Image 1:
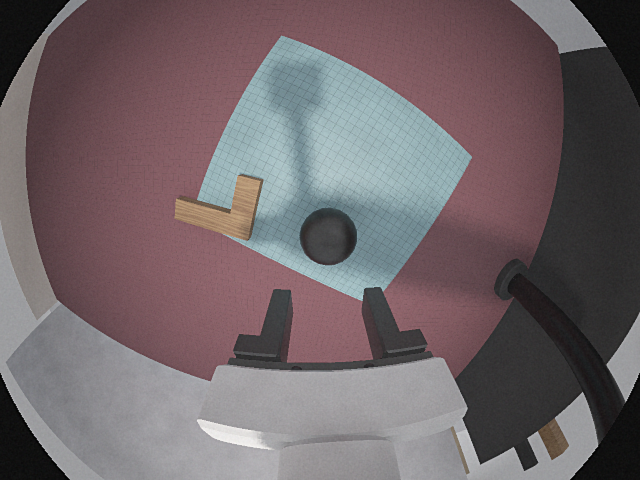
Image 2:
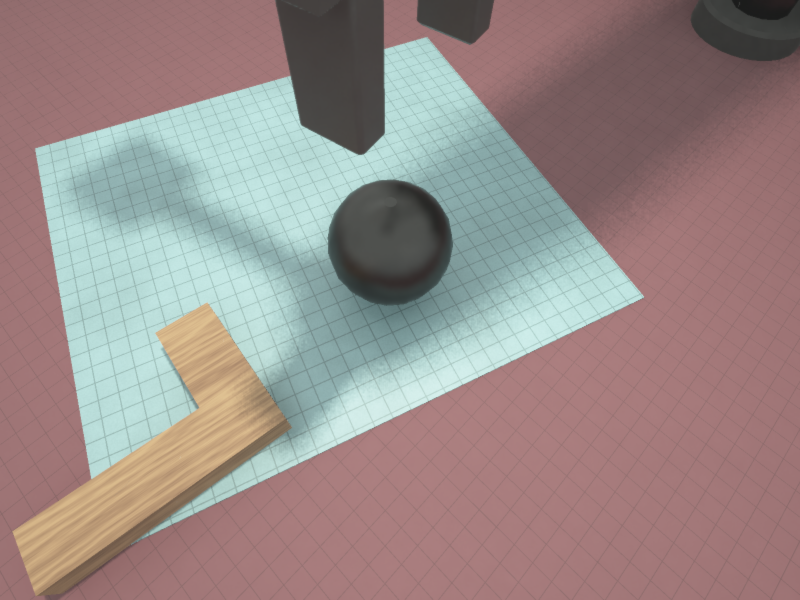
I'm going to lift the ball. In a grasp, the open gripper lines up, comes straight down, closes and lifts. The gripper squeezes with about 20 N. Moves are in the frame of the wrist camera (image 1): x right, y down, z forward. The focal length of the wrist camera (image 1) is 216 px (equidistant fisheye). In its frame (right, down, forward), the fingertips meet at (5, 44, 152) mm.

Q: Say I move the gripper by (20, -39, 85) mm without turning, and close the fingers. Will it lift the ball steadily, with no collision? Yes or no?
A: No
